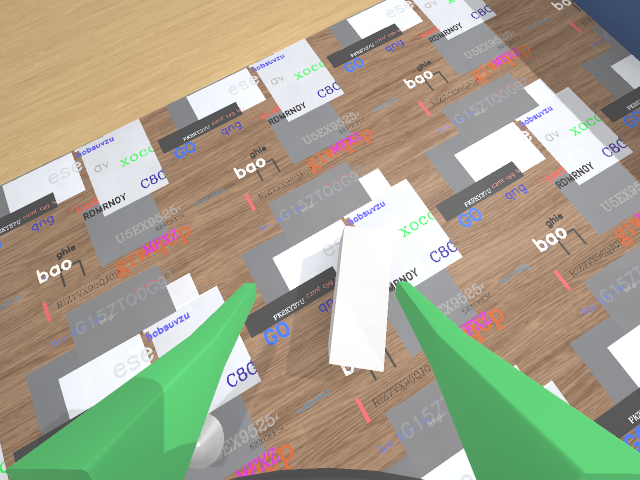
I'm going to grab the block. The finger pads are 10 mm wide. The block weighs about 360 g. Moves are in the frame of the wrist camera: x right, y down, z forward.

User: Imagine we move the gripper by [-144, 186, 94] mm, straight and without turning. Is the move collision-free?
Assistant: Yes

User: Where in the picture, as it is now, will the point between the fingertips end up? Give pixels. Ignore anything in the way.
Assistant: [178, 455]

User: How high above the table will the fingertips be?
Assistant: 19 mm
